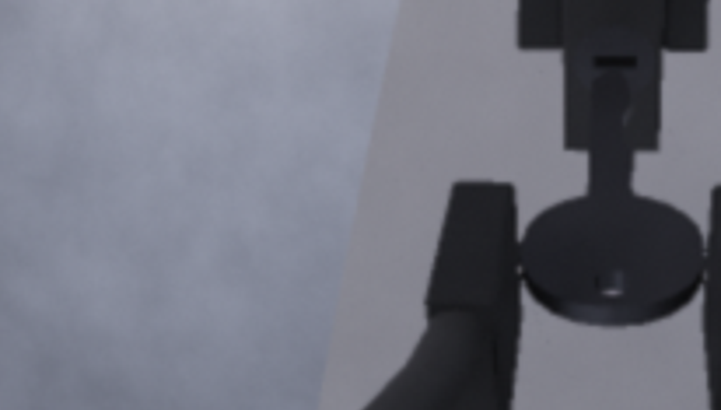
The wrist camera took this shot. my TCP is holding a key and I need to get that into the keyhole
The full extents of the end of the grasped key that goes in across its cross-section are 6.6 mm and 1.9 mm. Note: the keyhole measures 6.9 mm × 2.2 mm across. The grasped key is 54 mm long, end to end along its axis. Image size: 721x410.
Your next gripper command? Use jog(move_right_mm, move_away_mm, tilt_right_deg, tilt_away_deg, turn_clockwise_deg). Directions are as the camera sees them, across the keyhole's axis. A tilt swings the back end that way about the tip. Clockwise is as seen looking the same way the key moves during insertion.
jog(0.0, 0.0, 0, 0, 0)
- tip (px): (614,76)
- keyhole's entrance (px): (614,61)
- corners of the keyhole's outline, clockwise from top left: (592,55), (637,55), (636,68), (592,67)
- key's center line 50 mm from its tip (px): (612,294)
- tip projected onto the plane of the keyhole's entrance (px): (614,61)
